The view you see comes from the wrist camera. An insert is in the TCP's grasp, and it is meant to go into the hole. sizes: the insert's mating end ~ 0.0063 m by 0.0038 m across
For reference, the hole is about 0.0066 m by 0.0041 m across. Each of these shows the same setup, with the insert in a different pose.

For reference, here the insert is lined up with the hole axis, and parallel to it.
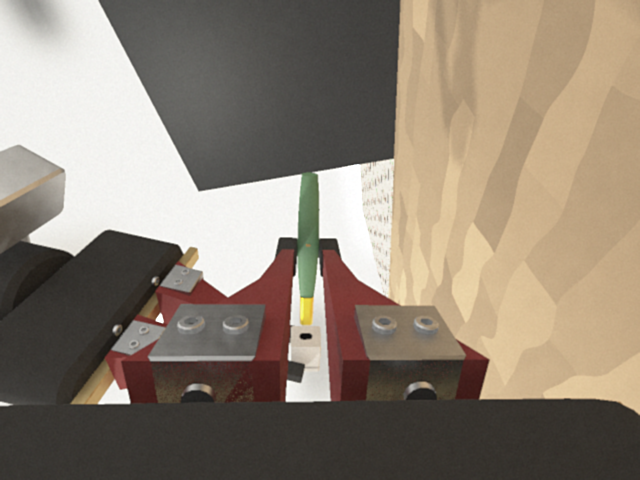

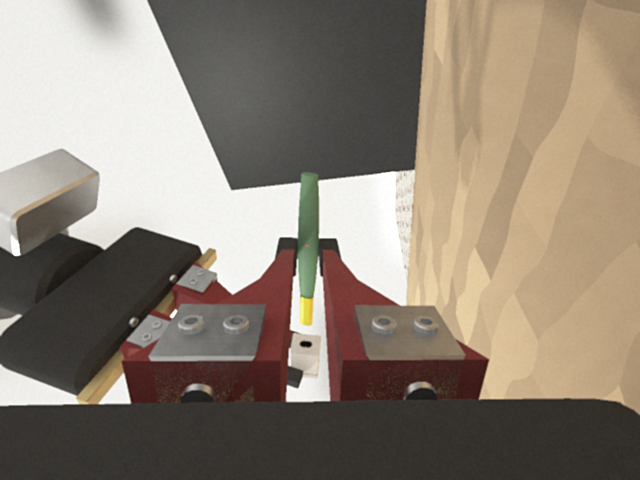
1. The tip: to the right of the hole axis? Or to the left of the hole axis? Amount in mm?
0.1 mm left

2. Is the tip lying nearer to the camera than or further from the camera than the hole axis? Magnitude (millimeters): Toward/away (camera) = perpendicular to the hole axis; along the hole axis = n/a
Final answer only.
1.6 mm nearer

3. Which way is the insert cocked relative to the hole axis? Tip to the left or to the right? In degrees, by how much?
0°

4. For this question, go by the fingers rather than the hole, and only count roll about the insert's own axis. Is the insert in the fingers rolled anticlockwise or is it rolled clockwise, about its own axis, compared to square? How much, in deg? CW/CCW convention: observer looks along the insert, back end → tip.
13° clockwise

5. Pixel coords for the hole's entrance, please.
[305, 344]

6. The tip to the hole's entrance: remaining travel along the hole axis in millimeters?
19.8 mm

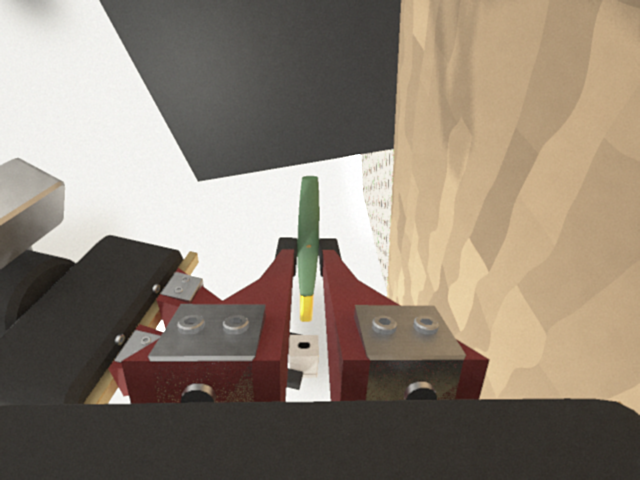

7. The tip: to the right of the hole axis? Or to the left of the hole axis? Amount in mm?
0.7 mm right

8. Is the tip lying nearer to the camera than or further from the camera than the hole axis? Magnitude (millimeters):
3.4 mm further

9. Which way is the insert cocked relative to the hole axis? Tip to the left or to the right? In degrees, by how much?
0°

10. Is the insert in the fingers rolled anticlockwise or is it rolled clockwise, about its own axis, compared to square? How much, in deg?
5° anticlockwise

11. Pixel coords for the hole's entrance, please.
[304, 345]

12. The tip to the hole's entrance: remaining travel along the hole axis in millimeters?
17.7 mm

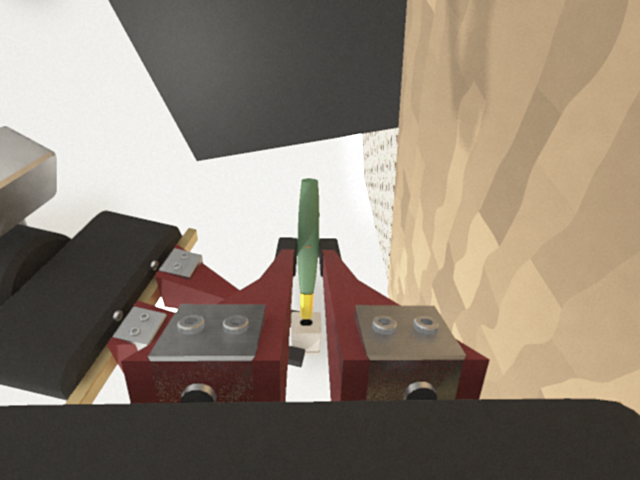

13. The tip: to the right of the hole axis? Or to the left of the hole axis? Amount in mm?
0.1 mm left

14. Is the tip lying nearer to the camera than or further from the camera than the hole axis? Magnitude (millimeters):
0.1 mm further

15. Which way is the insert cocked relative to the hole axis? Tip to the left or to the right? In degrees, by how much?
0°

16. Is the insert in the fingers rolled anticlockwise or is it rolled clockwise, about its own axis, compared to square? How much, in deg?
0°

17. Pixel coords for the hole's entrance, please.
[306, 322]

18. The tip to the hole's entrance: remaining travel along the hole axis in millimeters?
5.9 mm

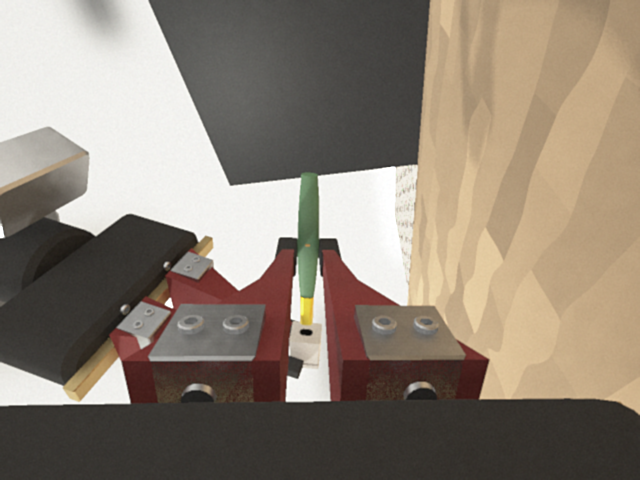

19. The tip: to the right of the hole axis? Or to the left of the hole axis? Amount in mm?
0.0 mm

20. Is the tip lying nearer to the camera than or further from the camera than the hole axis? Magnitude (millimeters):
0.0 mm

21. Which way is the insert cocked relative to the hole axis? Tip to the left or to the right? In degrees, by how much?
0°

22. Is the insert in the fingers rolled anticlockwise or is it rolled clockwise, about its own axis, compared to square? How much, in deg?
6° clockwise

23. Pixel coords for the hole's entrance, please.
[306, 332]

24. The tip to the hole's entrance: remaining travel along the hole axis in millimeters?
7.8 mm

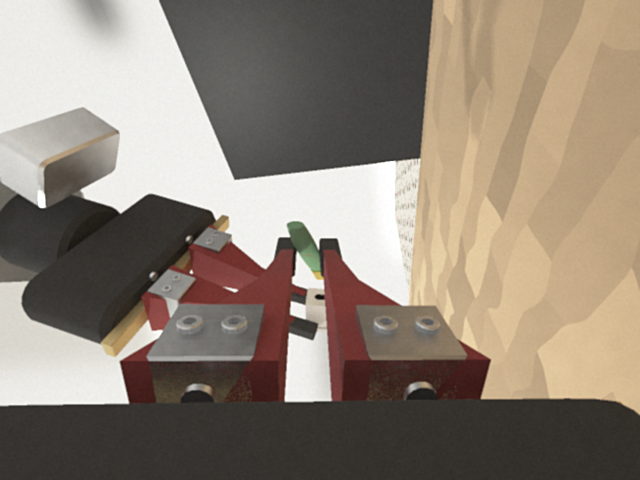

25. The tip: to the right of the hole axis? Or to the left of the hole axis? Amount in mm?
0.6 mm left

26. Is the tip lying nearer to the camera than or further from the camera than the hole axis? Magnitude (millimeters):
4.2 mm further

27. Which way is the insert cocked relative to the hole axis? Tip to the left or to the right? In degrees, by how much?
6° right

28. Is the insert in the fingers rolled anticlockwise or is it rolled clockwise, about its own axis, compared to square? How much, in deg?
1° clockwise

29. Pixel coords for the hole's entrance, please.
[320, 297]

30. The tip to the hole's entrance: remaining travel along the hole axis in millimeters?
11.3 mm

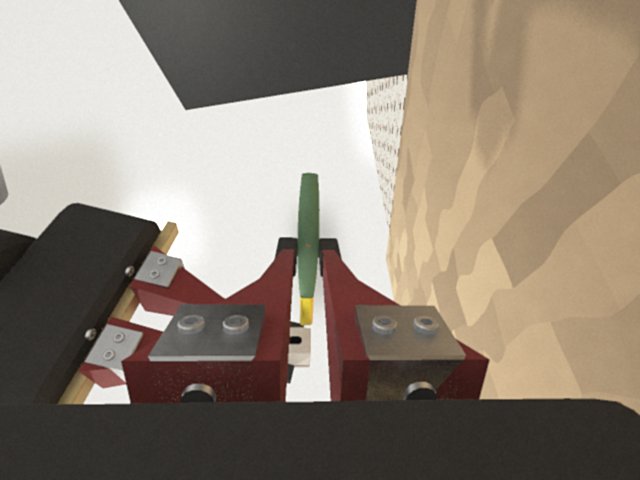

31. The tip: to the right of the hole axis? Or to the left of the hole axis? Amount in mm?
5.1 mm right

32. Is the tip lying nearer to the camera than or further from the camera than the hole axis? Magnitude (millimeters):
8.6 mm further

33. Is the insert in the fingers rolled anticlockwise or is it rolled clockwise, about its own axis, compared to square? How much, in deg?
0°

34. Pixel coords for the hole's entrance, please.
[295, 340]

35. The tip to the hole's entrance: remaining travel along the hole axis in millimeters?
0.6 mm

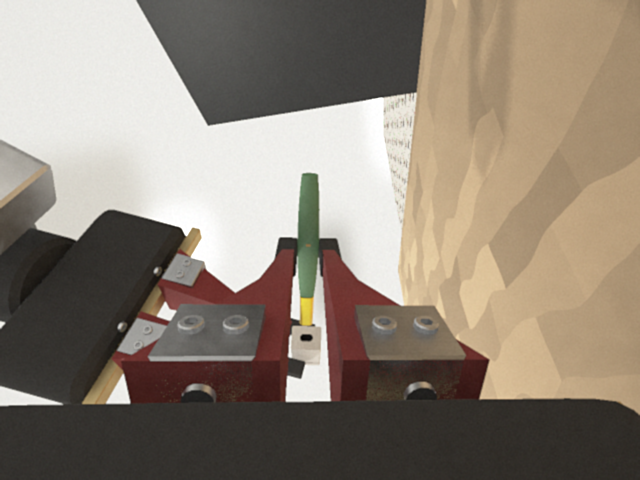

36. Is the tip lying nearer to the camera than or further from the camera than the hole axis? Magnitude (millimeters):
2.6 mm further

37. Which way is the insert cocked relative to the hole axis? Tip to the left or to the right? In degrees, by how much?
1° left

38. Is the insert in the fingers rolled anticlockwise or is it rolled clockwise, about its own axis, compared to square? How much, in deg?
0°

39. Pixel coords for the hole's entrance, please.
[306, 337]

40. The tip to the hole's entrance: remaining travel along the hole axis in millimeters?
12.0 mm
